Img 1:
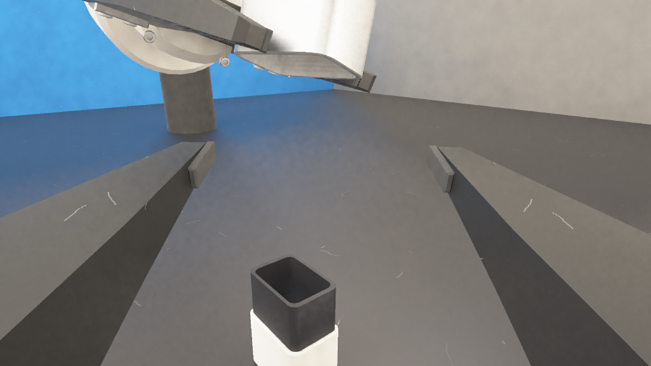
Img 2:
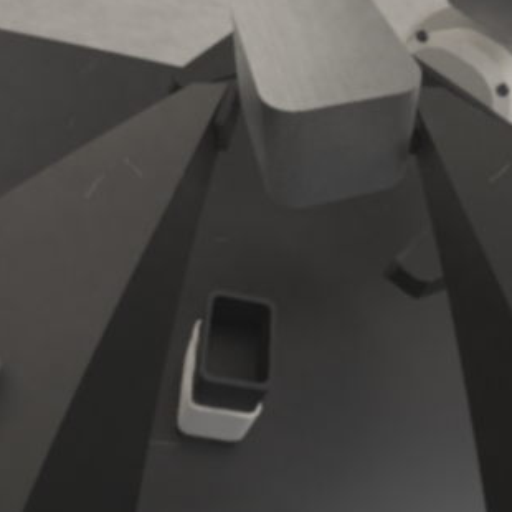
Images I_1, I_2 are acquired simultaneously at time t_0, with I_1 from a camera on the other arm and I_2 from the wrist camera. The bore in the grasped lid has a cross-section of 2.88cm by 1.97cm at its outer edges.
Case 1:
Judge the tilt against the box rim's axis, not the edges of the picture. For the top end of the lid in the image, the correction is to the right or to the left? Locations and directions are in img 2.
right
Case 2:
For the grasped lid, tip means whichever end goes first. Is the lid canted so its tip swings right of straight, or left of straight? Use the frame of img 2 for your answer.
Right
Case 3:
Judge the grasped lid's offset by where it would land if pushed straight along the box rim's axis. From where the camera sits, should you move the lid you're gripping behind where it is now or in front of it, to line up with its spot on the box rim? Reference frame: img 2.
In front
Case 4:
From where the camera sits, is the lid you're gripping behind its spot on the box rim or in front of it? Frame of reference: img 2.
Behind
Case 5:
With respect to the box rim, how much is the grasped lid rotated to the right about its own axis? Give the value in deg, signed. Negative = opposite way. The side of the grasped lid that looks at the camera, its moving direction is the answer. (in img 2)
16
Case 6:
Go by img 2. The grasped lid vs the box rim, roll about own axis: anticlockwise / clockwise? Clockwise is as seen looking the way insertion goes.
anticlockwise
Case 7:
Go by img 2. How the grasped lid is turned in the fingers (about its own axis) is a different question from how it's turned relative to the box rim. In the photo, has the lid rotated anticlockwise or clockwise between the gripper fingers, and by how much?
It has rotated 17° anticlockwise between the fingers.
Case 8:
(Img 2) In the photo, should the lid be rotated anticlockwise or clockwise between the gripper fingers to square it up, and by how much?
It should be rotated 17° clockwise between the fingers.
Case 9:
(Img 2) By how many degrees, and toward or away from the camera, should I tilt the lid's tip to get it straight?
10 degrees, toward the camera.
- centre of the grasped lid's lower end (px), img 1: (297, 66)
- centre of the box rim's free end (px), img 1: (291, 277)
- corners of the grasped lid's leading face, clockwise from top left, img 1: (225, 52), (323, 53), (368, 80), (279, 76)
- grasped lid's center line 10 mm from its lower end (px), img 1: (304, 29)
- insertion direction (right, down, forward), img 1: [-0.01, 0.94, 0.34]
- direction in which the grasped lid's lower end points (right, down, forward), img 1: [-0.18, 0.98, 0.07]
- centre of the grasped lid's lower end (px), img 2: (317, 130)
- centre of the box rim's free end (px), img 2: (239, 337)
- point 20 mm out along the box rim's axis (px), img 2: (258, 297)
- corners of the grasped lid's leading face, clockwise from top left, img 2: (235, 85), (350, 65), (413, 183), (273, 215)
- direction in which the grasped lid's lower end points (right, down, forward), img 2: [-0.02, 0.71, 0.71]
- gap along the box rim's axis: 68.4 mm
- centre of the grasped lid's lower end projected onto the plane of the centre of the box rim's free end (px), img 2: (233, 327)
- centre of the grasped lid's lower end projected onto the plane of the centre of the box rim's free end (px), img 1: (301, 279)
